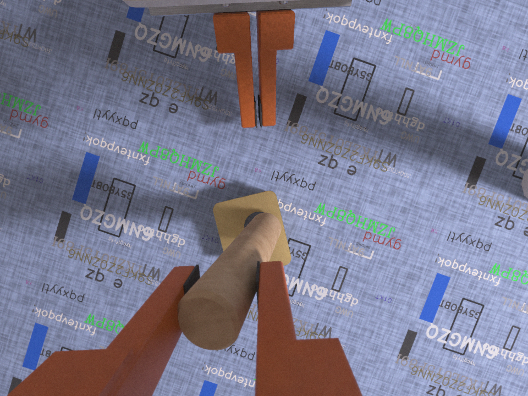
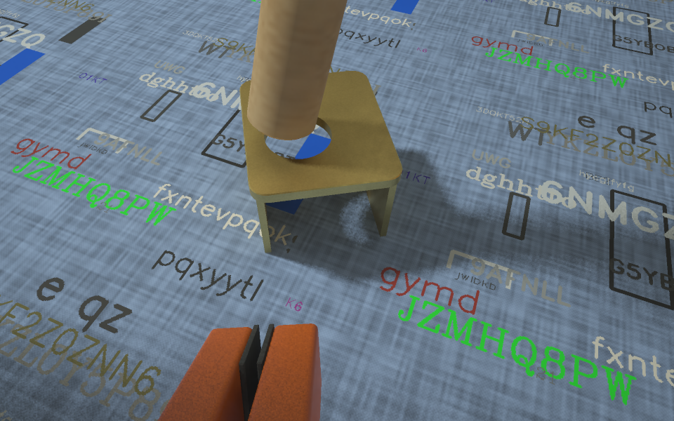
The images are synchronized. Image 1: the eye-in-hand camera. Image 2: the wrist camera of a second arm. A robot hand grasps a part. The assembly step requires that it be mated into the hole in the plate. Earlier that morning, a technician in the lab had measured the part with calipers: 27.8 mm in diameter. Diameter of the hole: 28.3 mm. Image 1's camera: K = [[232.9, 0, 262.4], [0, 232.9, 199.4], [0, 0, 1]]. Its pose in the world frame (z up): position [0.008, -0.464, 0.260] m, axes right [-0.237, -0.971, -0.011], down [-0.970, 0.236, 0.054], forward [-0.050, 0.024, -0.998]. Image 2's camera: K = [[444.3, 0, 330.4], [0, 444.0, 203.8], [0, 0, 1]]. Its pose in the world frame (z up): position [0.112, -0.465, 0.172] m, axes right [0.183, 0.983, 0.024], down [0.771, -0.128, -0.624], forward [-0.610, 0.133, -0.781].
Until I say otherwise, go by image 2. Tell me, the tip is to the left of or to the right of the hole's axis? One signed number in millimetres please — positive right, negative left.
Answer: -6.7
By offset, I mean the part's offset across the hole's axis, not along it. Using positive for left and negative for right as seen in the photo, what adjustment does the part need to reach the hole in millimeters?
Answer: -6.7 mm
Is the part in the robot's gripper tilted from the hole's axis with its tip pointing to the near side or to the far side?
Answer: near side
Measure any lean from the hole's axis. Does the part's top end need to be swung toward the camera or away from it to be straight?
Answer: The top end needs to be swung toward the camera.
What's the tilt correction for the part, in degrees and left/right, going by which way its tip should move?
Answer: 13° right
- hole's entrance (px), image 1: (259, 226)
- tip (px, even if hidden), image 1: (266, 226)
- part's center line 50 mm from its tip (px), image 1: (252, 249)
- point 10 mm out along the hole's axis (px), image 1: (258, 228)
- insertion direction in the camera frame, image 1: [0.01, -0.05, 1.00]
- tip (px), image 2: (280, 122)
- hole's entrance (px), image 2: (298, 134)
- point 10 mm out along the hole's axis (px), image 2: (297, 116)
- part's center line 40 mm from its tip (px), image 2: (299, 26)
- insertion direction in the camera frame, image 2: [-0.02, 0.62, 0.78]
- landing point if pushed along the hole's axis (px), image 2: (282, 135)
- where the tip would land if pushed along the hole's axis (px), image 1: (266, 225)
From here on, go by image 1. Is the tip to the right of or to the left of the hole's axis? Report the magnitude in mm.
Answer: right, 6.6 mm
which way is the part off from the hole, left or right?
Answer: right
